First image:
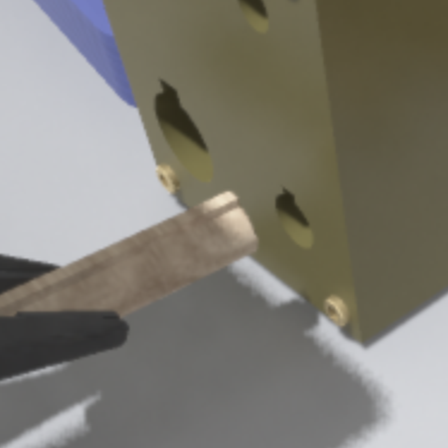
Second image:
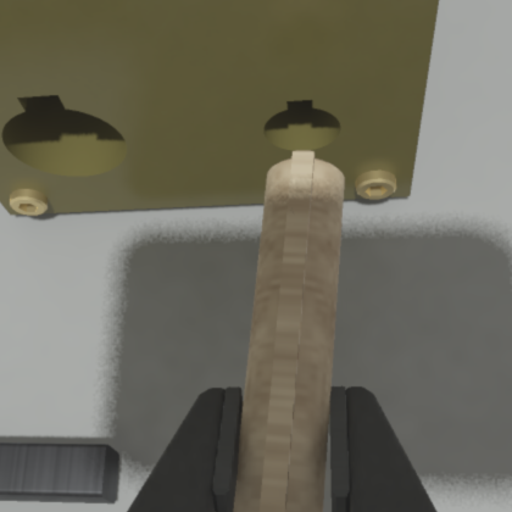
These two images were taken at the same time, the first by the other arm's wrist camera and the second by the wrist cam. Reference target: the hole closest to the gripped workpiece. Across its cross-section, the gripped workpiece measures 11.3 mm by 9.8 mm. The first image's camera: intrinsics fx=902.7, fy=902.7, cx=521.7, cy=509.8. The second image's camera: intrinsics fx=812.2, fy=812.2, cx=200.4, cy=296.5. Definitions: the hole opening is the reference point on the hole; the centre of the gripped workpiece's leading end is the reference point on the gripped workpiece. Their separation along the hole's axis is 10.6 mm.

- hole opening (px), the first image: (293, 221)
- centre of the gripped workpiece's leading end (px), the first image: (243, 224)
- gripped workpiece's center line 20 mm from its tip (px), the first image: (138, 274)
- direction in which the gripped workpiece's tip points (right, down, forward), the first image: [0.74, -0.54, 0.40]
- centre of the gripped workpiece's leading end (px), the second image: (305, 176)
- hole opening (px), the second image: (301, 130)
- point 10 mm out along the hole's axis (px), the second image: (302, 193)
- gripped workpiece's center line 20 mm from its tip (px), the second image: (293, 324)
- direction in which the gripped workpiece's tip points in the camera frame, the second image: [0.12, -0.93, 0.36]
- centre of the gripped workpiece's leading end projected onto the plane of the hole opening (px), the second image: (304, 105)
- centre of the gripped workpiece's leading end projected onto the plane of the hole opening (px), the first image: (291, 197)

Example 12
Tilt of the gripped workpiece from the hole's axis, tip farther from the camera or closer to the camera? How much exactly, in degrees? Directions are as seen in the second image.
0 deg

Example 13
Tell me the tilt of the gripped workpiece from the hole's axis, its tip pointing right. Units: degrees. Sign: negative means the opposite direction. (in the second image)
5

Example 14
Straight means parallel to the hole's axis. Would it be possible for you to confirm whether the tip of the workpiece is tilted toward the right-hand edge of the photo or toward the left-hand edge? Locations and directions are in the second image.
It is tilted toward the right-hand edge.

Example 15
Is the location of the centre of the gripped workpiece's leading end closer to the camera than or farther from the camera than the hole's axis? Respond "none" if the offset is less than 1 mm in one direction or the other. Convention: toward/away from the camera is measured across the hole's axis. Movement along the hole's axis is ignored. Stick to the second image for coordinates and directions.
closer

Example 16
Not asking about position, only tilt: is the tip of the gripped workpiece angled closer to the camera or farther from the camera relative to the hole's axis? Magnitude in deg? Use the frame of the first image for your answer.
4 deg closer
